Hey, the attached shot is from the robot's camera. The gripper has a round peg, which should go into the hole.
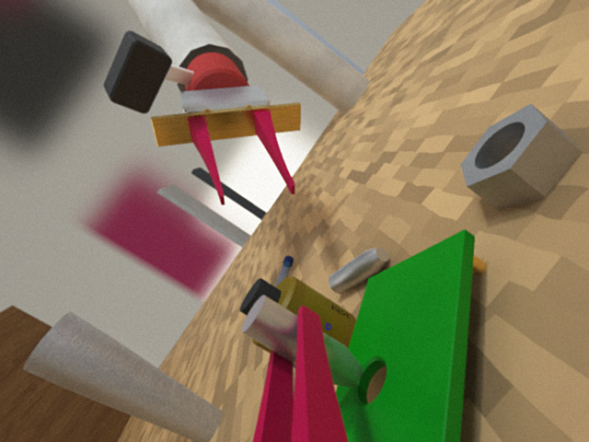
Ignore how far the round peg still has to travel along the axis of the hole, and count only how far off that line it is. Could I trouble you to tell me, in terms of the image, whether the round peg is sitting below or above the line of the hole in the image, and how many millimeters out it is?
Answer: Below, 1 mm
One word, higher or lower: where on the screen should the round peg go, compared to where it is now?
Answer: higher
